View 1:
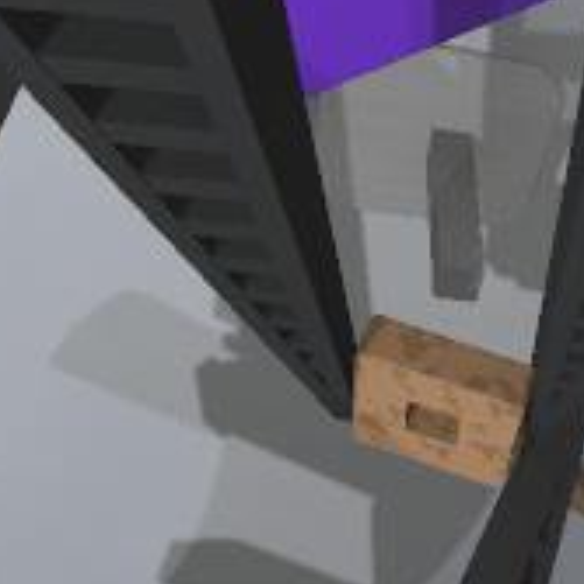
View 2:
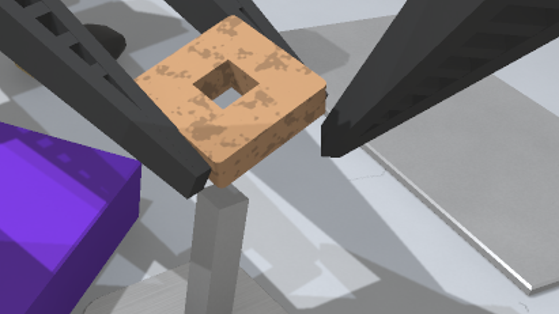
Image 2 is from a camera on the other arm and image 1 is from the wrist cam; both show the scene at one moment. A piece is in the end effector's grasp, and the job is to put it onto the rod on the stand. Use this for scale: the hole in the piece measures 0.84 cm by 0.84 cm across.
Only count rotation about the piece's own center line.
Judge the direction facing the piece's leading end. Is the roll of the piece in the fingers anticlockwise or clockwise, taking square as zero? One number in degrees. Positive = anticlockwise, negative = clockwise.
5
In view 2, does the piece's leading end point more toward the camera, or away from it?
away
